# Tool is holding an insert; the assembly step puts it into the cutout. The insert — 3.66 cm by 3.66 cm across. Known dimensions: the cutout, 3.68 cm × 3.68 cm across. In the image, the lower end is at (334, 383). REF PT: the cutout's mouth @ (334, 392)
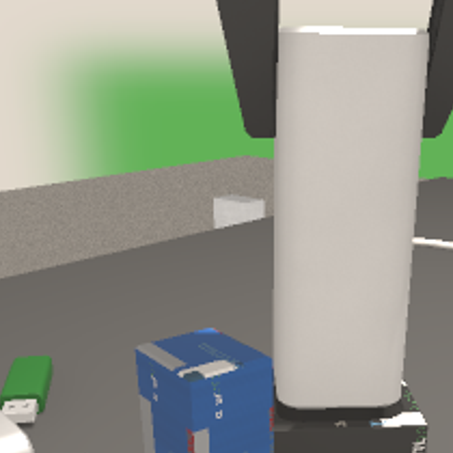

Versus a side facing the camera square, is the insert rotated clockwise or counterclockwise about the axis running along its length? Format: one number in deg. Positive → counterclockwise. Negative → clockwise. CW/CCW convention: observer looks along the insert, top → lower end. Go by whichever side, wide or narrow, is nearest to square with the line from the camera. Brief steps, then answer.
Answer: Across its lower end, its midline runs from (279, 384) to (389, 382)
Square to the camera, that would run from (279, 381) to (390, 385)
So it's rolled about 8° counterclockwise
Answer: +8
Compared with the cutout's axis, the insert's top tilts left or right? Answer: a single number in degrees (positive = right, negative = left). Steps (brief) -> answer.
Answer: Lower end at (334, 383)
50 mm back along its center line: (340, 220)
If it were straight, that would be at (338, 220)
The difference has a component of 2.0 px right
At about 3.58 px/mm, that's 2.0 / 3.58 = 0.6 mm
Its top leans asin(0.6 / 50) = 1° that way, so its lower end points left
Answer: +1
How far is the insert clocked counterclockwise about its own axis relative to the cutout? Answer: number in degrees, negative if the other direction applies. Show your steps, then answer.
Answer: Across its lower end, its midline runs from (279, 384) to (389, 382)
Matched to the cutout, that would run from (279, 384) to (389, 382)
So it's rolled about 0°
Answer: 0
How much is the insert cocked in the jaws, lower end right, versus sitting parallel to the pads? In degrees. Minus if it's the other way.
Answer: 0
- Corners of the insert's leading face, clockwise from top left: (276, 363), (379, 361), (400, 406), (282, 409)
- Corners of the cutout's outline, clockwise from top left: (271, 370), (382, 367), (405, 417), (278, 421)
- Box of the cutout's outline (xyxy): [271, 367, 405, 421]
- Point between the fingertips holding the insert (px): (343, 134)
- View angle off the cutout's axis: 65 deg
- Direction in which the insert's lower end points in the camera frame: [-0.01, 0.90, 0.43]
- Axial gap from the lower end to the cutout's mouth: 2.5 mm
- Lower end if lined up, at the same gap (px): (334, 385)
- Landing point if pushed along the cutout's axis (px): (334, 391)
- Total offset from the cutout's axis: 1.0 mm
